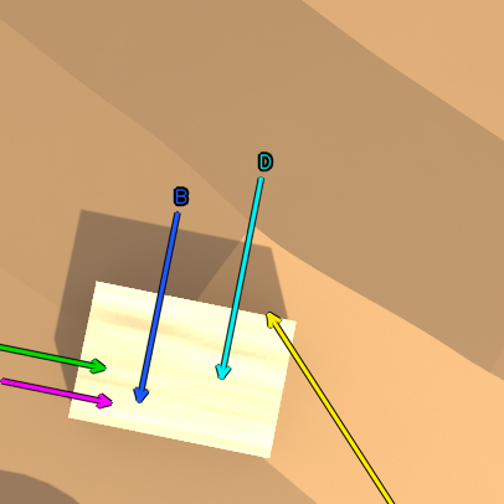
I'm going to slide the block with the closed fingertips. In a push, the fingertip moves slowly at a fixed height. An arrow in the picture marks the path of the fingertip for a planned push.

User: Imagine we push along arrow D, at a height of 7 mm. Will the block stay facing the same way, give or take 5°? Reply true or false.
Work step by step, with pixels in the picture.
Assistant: The push goes from (261, 178) to (221, 377).
In the picture, it goes mostly down.
The center of mass is at (182, 370).
The push's line passes right of the center of mass.
Pushing down, right of the center of mass, turns it clockwise.
Answer: false
